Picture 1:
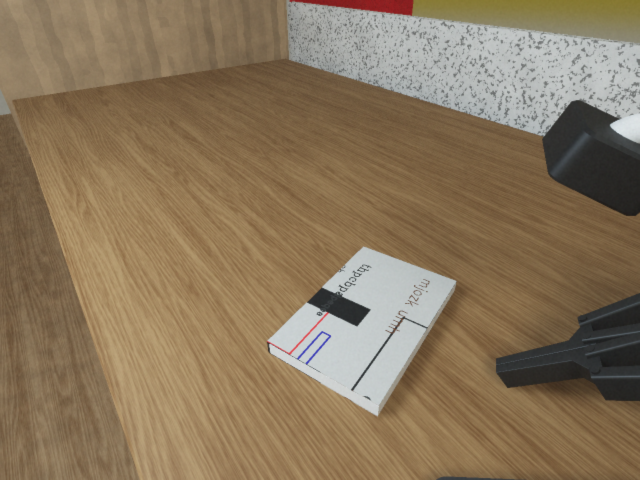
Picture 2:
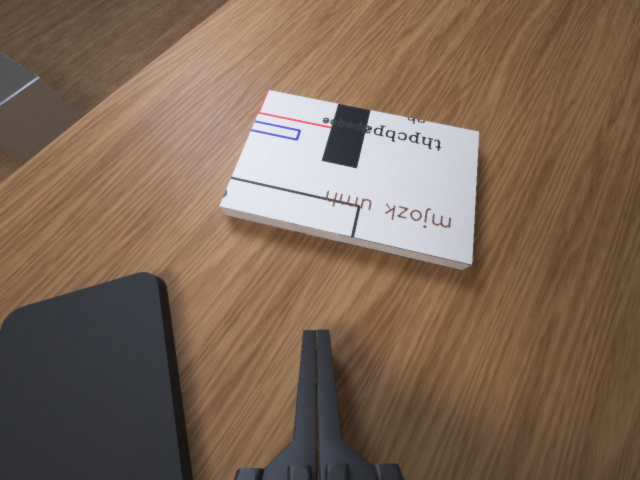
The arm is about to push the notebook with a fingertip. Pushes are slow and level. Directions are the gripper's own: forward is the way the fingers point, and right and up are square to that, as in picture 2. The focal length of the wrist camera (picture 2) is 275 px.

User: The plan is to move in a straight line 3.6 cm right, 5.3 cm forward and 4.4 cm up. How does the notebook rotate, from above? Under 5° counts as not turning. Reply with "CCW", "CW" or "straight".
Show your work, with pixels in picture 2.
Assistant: The push goes from [316, 341] to [377, 211].
In picture 2, it goes mostly up.
The center of mass is at [356, 172].
The push's line passes right of the center of mass.
Pushing up, right of the center of mass, turns it counterclockwise.
Answer: CCW

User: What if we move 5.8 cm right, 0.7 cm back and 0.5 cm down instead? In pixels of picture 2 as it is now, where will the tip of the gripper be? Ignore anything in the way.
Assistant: [440, 356]

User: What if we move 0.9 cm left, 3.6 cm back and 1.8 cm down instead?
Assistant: [294, 445]

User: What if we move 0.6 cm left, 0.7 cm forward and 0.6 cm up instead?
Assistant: [303, 320]
